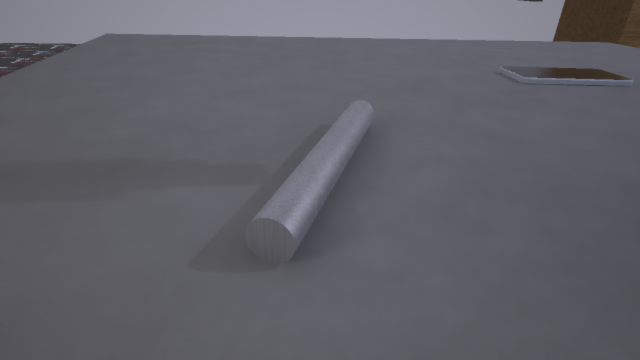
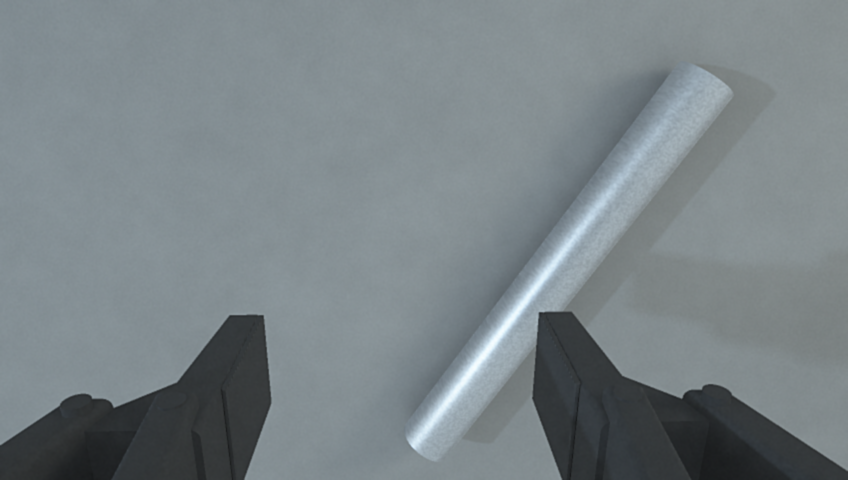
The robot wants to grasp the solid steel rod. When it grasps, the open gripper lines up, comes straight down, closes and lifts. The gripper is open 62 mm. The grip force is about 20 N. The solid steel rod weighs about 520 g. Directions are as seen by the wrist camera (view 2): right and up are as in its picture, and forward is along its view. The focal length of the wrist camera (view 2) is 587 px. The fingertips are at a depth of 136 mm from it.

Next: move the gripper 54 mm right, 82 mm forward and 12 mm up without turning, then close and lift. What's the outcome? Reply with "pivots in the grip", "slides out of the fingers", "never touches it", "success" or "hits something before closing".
slides out of the fingers
